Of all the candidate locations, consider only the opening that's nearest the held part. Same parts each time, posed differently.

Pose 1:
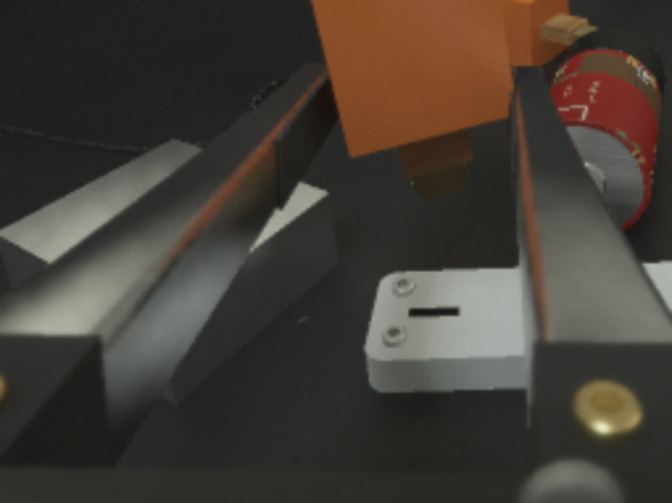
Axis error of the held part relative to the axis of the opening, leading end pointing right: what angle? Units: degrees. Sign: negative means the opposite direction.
6
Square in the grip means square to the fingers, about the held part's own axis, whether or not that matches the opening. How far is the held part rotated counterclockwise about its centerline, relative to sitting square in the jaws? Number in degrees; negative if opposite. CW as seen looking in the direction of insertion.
14
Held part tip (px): (443, 193)
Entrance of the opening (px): (434, 312)
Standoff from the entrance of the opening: 30 mm

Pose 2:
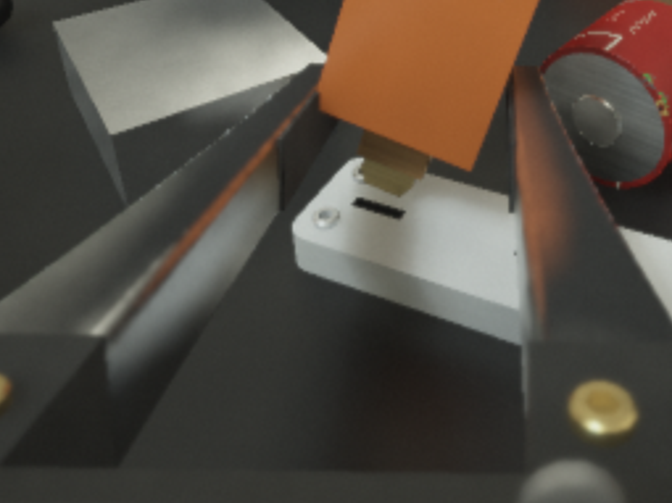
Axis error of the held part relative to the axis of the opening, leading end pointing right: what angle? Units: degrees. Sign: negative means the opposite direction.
-19
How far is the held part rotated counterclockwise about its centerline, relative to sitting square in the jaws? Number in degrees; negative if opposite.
-10
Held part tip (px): (383, 187)
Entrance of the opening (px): (378, 208)
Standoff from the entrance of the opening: 3 mm

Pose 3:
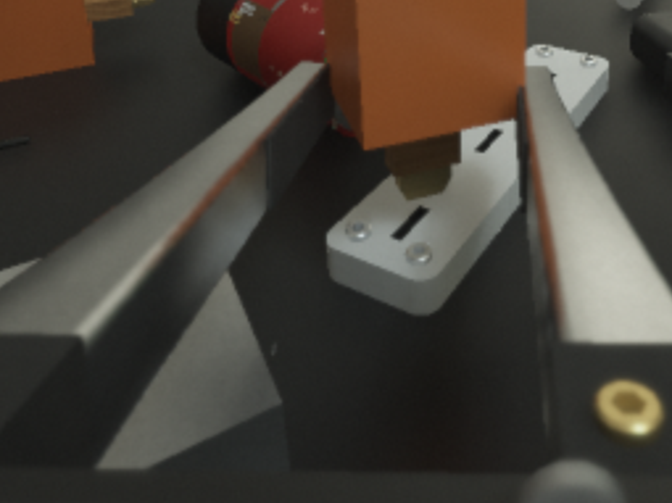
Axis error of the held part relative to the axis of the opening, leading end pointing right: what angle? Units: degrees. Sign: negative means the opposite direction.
0
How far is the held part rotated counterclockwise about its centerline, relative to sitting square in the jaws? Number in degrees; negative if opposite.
24
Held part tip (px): (424, 194)
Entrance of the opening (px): (410, 222)
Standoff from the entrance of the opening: 8 mm

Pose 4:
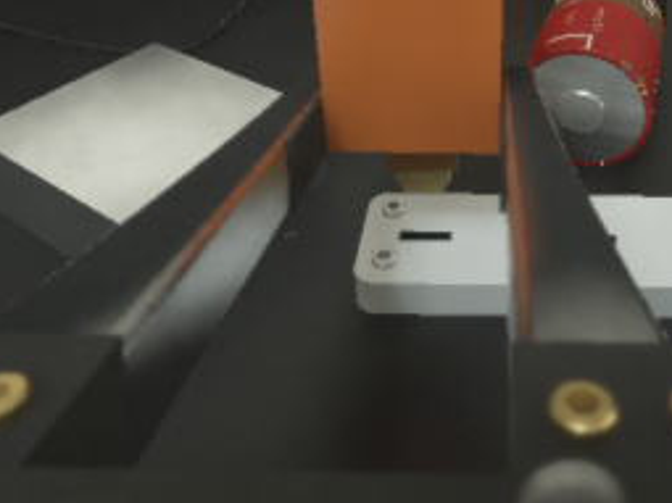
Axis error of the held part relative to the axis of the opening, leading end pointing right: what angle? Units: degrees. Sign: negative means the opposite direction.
0
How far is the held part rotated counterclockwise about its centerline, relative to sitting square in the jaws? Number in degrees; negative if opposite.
0
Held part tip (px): (424, 189)
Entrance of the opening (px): (425, 236)
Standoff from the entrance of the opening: 12 mm

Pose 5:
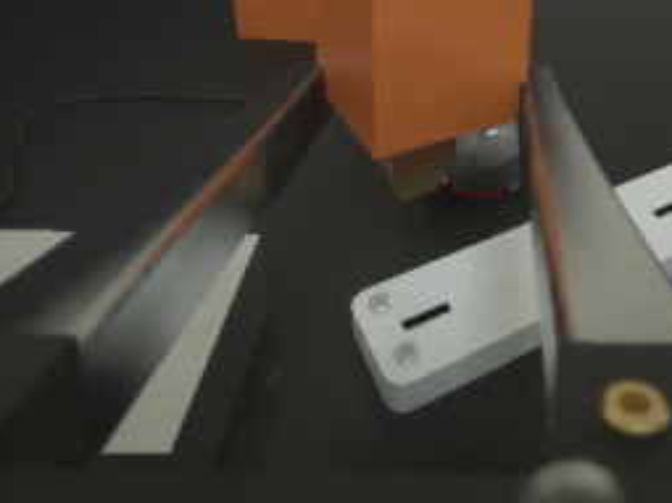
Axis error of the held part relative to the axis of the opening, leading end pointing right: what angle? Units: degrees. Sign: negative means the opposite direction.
-2
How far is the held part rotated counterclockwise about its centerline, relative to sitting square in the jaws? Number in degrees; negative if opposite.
31
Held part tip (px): (417, 193)
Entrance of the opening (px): (426, 316)
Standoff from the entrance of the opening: 30 mm

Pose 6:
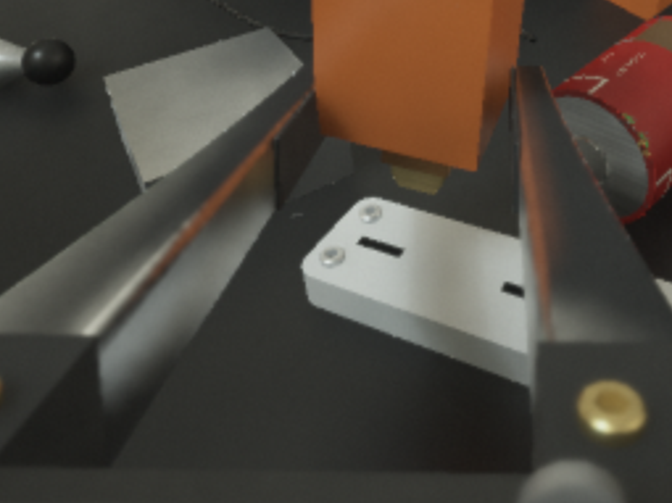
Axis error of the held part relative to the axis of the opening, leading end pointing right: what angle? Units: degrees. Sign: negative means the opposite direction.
-7
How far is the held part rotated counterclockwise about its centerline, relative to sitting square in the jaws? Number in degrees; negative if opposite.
-14
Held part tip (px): (417, 187)
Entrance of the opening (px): (380, 246)
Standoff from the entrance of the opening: 16 mm

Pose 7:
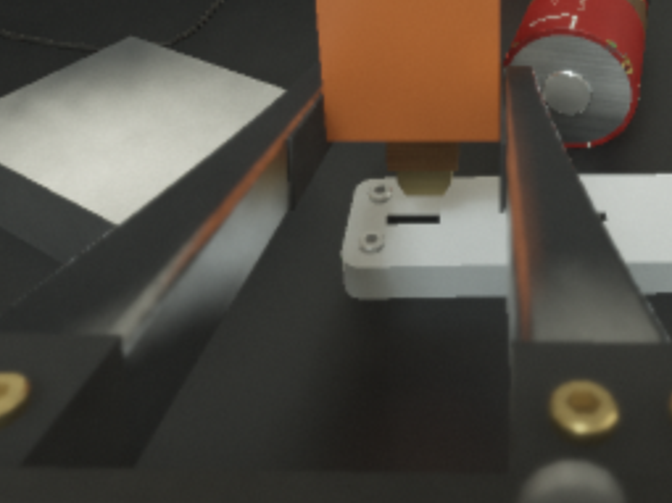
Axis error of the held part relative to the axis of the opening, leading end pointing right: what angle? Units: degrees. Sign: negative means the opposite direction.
0
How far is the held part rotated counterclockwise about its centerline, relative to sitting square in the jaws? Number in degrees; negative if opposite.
0
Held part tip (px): (425, 193)
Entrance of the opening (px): (413, 219)
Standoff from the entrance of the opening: 8 mm

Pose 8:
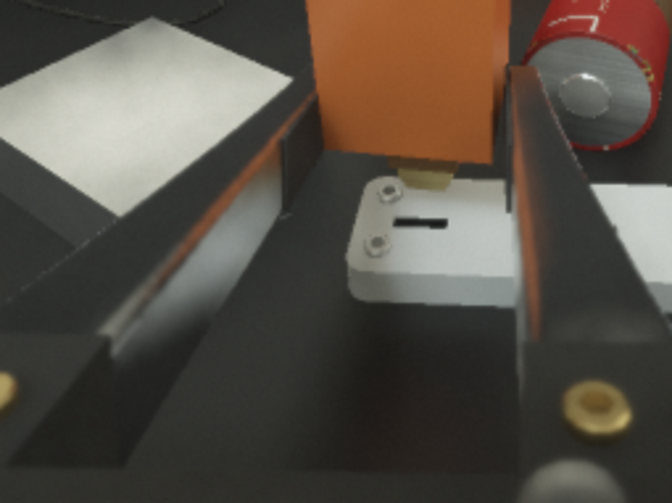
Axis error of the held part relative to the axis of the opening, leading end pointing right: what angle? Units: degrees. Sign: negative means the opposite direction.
0
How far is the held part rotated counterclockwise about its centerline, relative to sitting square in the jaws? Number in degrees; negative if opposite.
-6
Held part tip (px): (426, 187)
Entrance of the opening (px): (420, 223)
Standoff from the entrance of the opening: 6 mm
